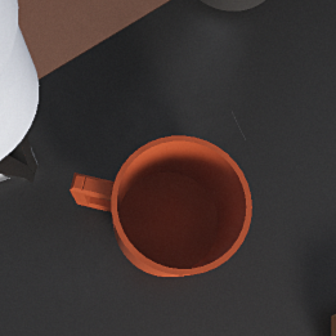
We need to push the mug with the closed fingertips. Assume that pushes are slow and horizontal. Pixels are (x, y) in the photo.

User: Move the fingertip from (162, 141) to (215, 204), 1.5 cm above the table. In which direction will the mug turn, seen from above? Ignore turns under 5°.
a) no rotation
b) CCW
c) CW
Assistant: c
